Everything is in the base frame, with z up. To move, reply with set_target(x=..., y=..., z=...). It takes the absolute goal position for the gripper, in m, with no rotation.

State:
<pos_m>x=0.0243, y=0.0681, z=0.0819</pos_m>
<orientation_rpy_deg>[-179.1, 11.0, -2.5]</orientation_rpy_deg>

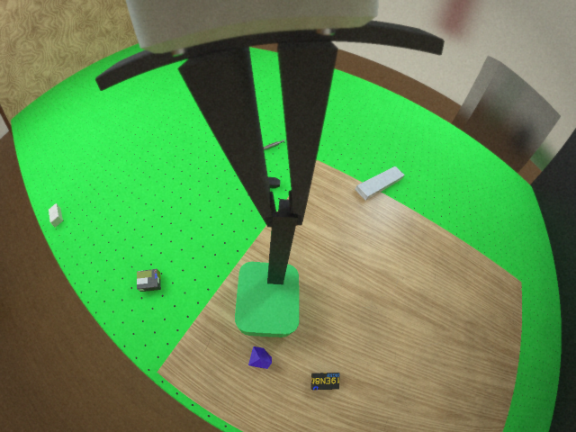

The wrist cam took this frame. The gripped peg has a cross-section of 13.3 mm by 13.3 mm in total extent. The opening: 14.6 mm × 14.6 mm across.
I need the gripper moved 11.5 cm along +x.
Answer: set_target(x=0.1393, y=0.0681, z=0.0819)
